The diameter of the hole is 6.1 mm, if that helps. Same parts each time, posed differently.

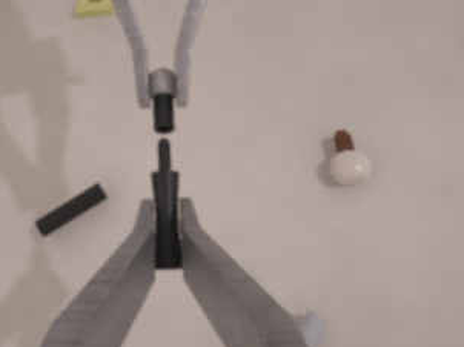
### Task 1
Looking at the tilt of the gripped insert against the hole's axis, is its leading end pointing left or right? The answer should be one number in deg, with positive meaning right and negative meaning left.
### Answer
0
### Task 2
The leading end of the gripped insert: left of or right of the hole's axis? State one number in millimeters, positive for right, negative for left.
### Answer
0
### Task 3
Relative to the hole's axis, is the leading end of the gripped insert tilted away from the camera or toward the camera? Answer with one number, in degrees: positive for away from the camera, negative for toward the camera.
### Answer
-7
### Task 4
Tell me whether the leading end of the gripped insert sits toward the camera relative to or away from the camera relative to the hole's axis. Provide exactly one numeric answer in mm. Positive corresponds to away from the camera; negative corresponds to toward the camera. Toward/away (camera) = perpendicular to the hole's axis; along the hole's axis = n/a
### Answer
-3
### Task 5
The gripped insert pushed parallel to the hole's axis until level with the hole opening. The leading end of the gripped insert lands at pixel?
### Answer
(163, 125)
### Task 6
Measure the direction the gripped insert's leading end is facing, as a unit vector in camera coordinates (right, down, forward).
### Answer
[-0.04, -0.96, 0.26]

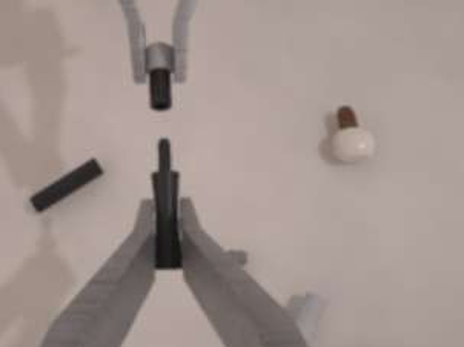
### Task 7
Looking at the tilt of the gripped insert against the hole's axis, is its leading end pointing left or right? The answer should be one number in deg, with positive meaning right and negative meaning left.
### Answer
0
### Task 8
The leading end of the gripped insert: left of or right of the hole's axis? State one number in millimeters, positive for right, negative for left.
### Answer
+1
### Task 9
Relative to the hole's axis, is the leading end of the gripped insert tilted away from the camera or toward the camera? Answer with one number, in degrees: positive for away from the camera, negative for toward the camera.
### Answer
-4
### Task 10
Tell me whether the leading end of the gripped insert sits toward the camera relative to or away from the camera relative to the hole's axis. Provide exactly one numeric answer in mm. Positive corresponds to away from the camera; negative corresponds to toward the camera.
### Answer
+7
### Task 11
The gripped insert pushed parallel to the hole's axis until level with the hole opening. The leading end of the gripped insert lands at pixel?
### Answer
(163, 114)
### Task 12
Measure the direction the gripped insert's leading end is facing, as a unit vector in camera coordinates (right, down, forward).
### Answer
[-0.04, -0.97, 0.24]

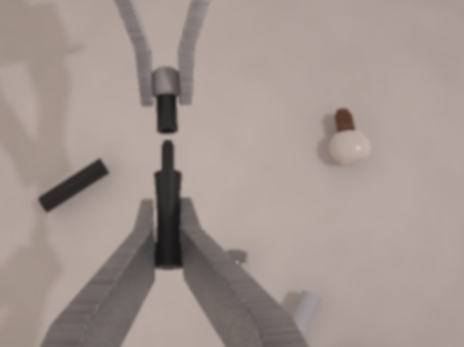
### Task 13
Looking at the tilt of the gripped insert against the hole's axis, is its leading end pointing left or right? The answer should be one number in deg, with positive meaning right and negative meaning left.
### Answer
+2
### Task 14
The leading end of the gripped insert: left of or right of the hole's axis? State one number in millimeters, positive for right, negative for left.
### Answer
0
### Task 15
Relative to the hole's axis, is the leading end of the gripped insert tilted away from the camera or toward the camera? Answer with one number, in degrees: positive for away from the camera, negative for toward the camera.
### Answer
+6
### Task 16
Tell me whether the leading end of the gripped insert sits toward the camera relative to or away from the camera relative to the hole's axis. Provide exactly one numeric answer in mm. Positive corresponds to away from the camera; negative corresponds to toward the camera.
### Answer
-3
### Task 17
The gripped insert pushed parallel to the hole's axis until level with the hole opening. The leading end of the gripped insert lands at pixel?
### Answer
(167, 128)
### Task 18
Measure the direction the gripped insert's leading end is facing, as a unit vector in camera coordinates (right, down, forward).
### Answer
[0.00, -0.94, 0.33]

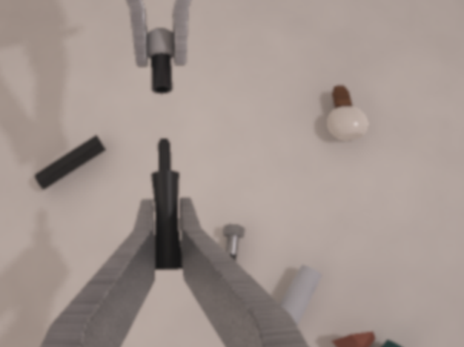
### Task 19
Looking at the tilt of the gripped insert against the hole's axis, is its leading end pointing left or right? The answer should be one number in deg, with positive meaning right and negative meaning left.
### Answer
0
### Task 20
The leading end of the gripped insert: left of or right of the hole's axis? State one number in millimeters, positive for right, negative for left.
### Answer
0
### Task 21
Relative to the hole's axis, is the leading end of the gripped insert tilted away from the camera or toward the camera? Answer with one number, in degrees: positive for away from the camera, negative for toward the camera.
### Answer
0
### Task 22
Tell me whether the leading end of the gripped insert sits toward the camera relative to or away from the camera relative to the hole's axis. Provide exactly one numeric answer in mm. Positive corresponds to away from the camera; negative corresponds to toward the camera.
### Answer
0
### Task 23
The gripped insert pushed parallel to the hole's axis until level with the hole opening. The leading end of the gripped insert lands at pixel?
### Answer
(162, 89)
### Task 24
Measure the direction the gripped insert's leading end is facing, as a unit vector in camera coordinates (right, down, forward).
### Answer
[-0.04, -0.97, 0.24]

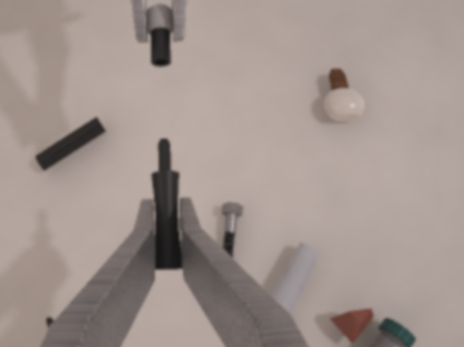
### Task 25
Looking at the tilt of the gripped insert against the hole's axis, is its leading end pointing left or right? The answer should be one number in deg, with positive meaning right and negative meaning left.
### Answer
0
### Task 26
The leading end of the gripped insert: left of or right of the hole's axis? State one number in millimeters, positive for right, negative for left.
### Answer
0
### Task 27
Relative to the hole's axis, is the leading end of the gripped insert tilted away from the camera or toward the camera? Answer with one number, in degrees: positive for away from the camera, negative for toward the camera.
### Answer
0
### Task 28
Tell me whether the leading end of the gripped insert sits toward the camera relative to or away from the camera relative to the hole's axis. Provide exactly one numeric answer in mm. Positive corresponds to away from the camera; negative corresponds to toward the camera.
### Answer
0
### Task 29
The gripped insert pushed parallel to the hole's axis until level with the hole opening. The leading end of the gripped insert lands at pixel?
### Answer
(161, 62)
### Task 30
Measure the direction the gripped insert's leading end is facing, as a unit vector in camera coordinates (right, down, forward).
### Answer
[-0.04, -0.97, 0.24]

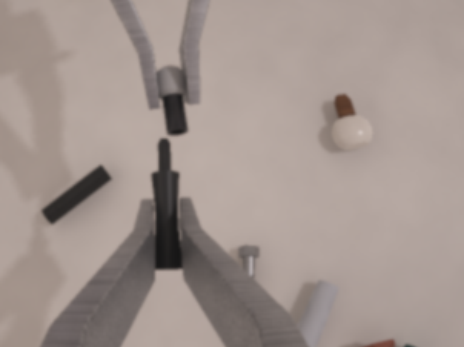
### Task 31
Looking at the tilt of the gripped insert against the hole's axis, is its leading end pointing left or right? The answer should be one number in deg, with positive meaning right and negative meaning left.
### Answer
+5
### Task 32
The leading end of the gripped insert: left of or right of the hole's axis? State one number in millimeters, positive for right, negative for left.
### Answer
-6
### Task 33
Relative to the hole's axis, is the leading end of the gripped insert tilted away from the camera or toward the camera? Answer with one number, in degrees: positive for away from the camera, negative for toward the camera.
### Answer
+1
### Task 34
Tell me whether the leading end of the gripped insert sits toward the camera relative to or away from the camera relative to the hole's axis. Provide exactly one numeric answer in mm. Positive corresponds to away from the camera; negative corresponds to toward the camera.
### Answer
-2
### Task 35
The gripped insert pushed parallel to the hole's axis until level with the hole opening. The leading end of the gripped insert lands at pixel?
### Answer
(163, 132)
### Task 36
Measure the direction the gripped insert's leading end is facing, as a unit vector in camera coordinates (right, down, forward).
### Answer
[-0.04, -0.97, 0.24]

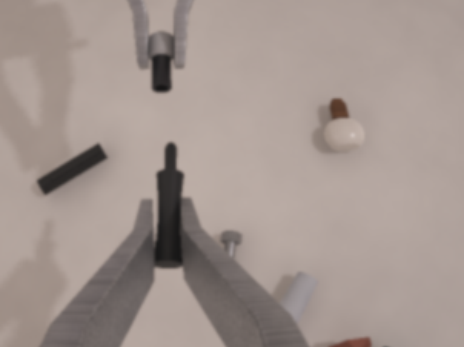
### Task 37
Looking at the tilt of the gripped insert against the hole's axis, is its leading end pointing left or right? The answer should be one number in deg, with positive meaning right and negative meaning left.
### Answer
+2
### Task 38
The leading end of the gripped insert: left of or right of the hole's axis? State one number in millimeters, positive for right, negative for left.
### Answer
+4
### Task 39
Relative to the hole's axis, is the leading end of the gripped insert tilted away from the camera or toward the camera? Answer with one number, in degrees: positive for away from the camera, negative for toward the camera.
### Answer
+8
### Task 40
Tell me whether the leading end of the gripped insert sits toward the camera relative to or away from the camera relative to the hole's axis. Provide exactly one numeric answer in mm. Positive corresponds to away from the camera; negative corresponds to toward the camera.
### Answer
+1
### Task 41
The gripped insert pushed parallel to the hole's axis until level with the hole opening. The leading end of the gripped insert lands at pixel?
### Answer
(170, 89)
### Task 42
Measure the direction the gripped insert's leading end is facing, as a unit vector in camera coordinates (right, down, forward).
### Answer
[0.02, -0.90, 0.44]

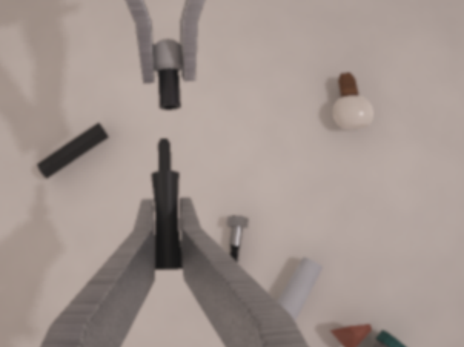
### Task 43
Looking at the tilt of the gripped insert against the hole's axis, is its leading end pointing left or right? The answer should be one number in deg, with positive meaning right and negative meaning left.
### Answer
0
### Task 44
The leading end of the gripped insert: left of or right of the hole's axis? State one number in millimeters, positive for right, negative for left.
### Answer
-3
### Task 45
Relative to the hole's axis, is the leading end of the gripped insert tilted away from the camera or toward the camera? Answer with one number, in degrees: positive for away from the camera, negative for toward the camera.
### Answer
+7
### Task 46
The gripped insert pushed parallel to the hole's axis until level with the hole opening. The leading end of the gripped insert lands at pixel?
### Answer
(162, 108)
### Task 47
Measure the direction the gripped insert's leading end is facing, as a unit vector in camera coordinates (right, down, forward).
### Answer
[-0.04, -0.97, 0.24]
